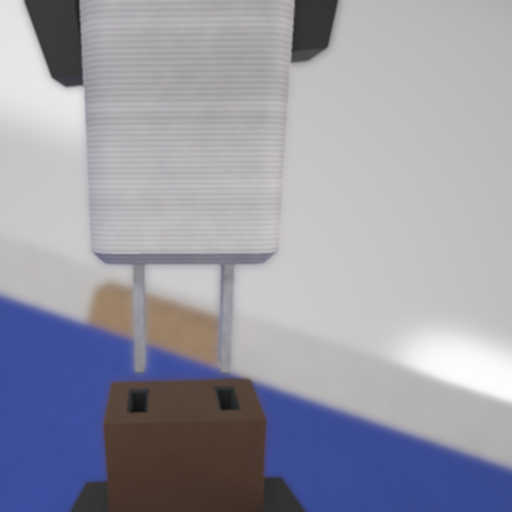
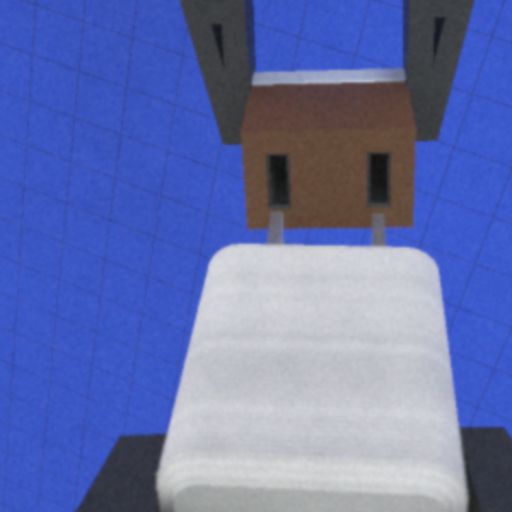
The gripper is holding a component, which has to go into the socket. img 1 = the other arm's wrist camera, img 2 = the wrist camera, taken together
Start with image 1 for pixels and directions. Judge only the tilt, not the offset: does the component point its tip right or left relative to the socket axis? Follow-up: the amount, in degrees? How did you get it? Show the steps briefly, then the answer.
Tip at (182, 367)
30 mm back along its center line: (184, 159)
If it were straight, that would be at (179, 159)
The difference has a component of 5.0 px right
At about 7.46 px/mm, that's 5.0 / 7.46 = 0.7 mm
Its tail end leans asin(0.7 / 30) = 1° that way, so its tip points left
=> Left, 1 degree
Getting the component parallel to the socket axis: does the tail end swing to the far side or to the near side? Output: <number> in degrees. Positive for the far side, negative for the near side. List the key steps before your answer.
If it were straight, the component would be seen about 67° from end-on
It's seen about 71° from end-on
Its tail end leans 71 - 67 = 4° to the far side, so its tip points to the near side
=> -4
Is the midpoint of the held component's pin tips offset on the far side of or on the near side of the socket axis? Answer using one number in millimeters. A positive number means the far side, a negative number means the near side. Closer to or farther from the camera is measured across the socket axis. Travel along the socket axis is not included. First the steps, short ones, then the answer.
Image 1: tip at (182, 367), socket at (182, 398)
Image 2: tip at (327, 232), socket at (328, 180)
Let g be the gap along the axis, d the offset away from image 1's camera, and s the offset to the right in image 1
s ≈ 0.0 mm
In image 1 it looks 4.7 mm out along the axis: 0.9 g + 0.44 d = 4.7
In image 2 it looks 6.6 mm out along the axis: 0.42 g + 0.91 d - 0.01 s = 6.6
Solving: g = 2.2 mm, d = 6.3 mm
=> 6.3
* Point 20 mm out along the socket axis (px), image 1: (180, 260)
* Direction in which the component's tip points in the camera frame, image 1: [0.01, 0.95, 0.31]
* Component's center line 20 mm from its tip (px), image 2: (322, 327)
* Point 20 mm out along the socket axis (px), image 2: (327, 258)
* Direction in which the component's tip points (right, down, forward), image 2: [0.09, -0.50, 0.86]
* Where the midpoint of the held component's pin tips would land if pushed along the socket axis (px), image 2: (327, 223)
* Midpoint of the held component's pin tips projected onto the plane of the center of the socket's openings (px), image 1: (182, 381)
